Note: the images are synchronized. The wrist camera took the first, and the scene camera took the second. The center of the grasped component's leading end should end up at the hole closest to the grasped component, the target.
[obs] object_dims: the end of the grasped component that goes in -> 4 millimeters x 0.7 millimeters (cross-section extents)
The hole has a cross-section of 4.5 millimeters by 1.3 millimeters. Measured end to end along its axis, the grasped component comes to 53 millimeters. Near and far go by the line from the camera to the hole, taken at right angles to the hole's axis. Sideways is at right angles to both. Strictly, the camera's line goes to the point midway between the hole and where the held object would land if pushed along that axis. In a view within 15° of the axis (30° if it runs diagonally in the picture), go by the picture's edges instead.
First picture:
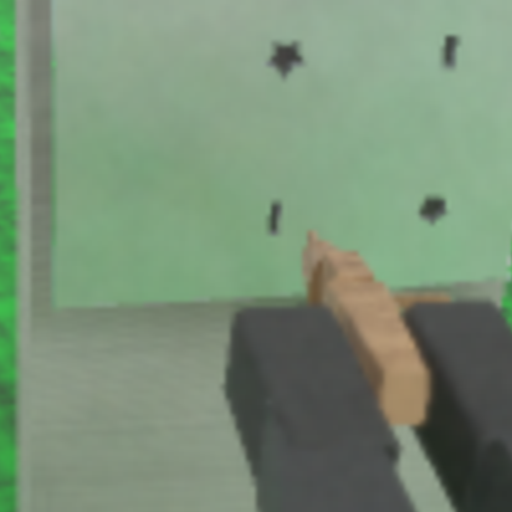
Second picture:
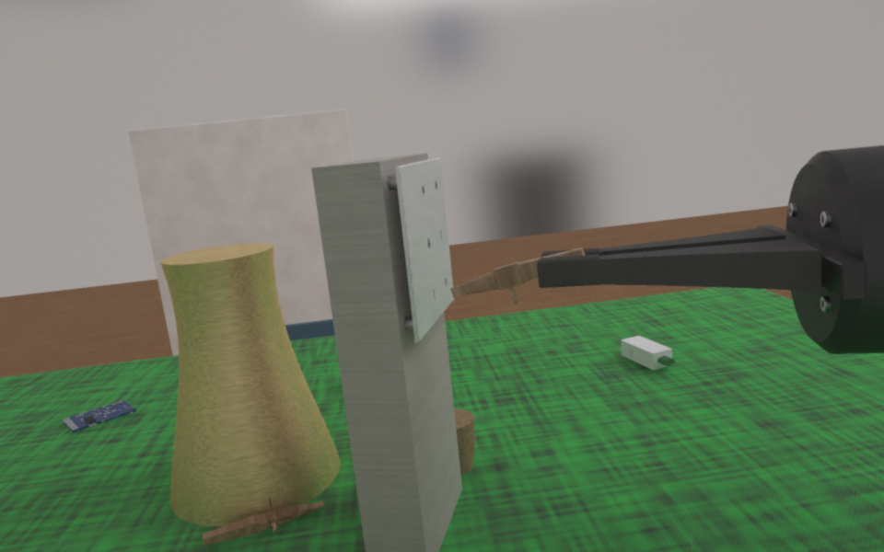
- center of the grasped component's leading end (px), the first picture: (309, 247)
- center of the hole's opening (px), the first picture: (275, 219)
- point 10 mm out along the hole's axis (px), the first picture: (295, 259)
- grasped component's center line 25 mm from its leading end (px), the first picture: (346, 305)
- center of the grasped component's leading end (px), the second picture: (452, 293)
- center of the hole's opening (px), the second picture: (434, 294)
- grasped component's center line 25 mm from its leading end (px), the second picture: (511, 275)
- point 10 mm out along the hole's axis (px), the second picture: (459, 293)
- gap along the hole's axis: 6 mm
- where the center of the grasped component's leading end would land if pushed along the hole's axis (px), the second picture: (436, 293)
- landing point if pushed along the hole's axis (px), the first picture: (296, 221)
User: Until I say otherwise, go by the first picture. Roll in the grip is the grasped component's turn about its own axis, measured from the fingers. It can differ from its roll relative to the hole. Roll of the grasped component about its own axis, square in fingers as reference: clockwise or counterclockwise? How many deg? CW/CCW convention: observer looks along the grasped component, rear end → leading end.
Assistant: Unclear from this view: probably between 6° clockwise and 27° counterclockwise. A closer look or another angle would help.
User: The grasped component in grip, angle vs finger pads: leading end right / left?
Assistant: right
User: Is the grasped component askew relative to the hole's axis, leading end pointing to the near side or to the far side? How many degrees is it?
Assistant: 17° to the far side
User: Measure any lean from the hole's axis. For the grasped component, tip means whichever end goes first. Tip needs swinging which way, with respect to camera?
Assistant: Toward the camera.
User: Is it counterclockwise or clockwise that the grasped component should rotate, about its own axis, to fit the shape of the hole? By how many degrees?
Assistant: Can't tell exactly from this view: somewhere between 14° clockwise and 19° counterclockwise. A closer look or another angle would help.
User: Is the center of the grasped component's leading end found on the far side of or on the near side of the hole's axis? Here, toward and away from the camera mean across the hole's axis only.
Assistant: far side
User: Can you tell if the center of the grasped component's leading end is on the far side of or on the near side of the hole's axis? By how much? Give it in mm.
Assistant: 2 mm to the far side
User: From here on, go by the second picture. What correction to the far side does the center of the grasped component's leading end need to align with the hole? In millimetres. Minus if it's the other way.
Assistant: -3
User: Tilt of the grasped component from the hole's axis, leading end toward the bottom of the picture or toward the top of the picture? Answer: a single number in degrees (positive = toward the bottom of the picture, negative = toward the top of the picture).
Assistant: 13
